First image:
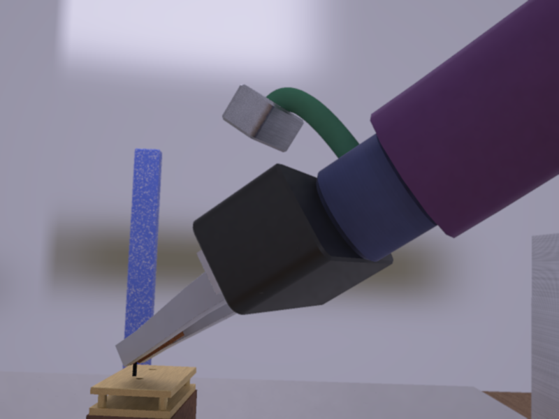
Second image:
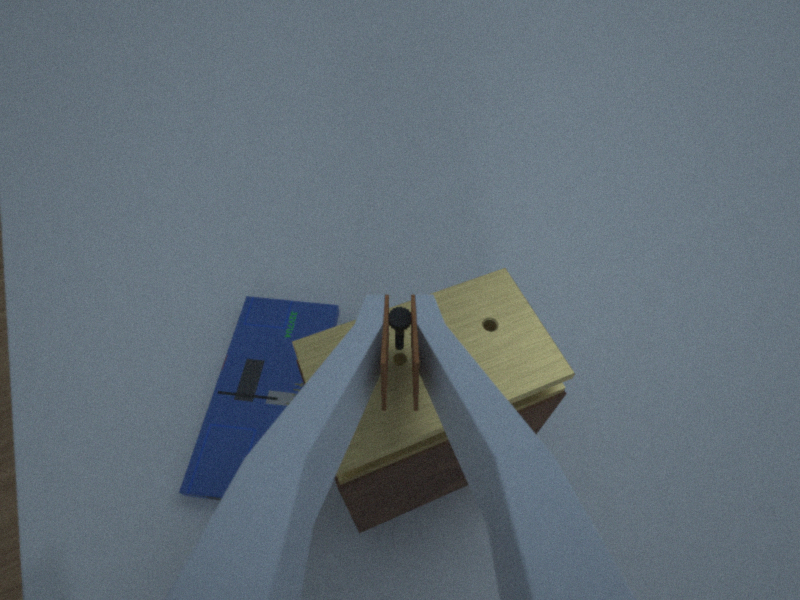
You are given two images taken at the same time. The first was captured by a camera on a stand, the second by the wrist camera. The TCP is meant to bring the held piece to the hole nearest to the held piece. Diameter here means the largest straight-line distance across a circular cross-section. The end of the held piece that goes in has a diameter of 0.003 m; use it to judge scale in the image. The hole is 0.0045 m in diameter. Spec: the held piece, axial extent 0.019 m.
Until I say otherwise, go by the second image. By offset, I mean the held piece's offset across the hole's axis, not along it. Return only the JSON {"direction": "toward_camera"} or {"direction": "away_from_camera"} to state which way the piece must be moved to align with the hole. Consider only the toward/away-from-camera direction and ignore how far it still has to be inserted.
{"direction": "toward_camera"}
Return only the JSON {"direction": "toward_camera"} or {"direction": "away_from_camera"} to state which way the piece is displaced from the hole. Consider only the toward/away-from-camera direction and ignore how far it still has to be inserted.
{"direction": "away_from_camera"}
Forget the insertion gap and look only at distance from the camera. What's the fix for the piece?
Move it toward the camera.
